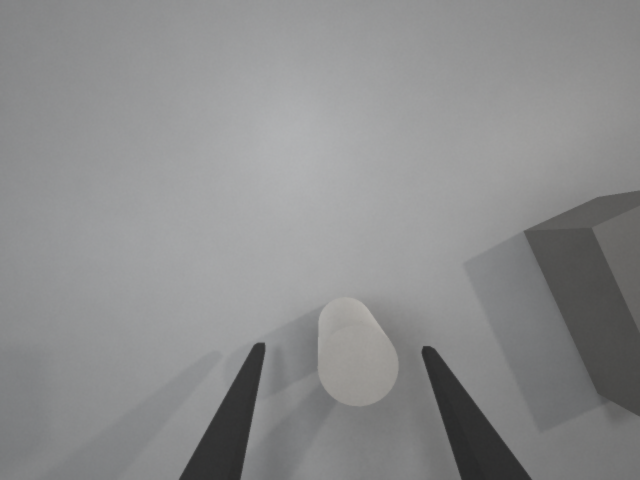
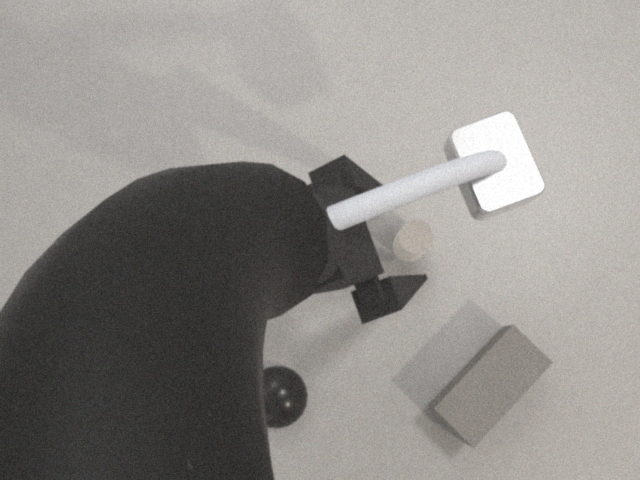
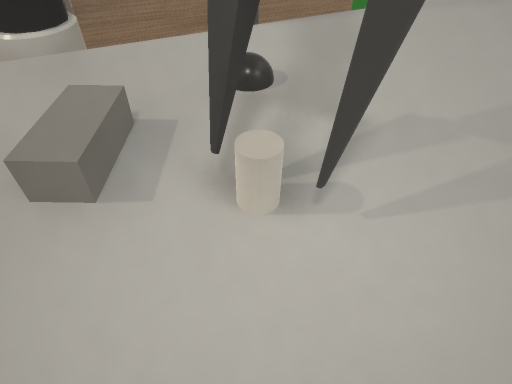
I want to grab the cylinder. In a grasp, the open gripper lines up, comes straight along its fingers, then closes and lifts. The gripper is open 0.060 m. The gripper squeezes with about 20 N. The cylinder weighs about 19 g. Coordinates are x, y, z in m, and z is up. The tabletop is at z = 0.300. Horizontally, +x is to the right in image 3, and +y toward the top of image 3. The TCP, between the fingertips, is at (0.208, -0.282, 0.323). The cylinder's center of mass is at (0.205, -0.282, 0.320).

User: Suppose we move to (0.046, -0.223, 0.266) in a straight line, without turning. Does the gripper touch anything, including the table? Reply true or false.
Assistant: true
